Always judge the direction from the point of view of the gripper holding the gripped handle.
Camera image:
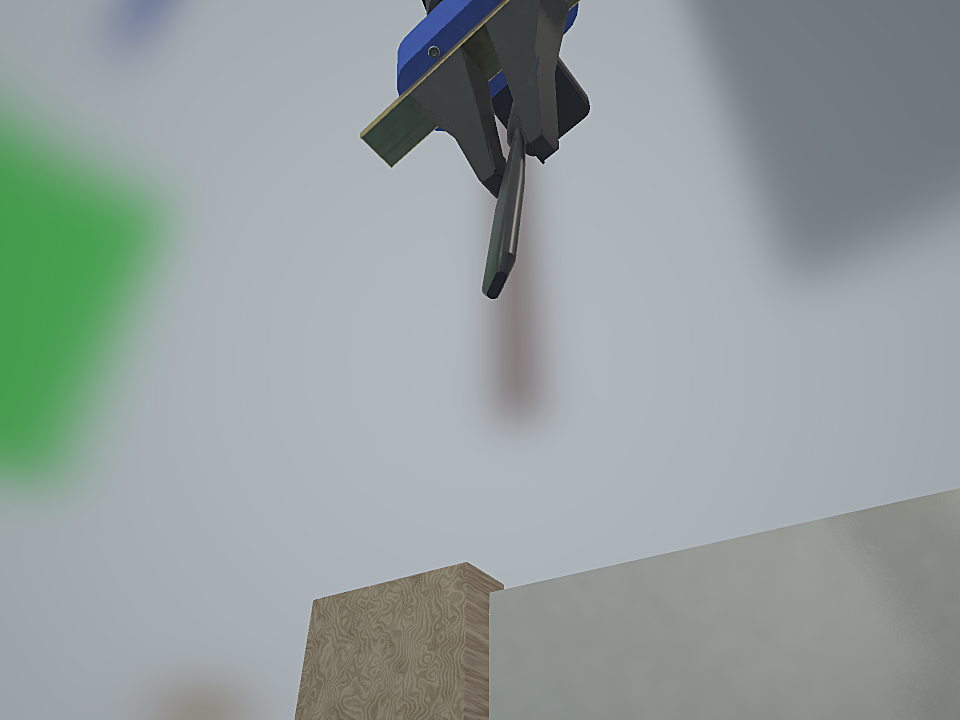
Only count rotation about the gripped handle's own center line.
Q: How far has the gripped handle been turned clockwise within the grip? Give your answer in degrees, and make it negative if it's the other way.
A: 30.7
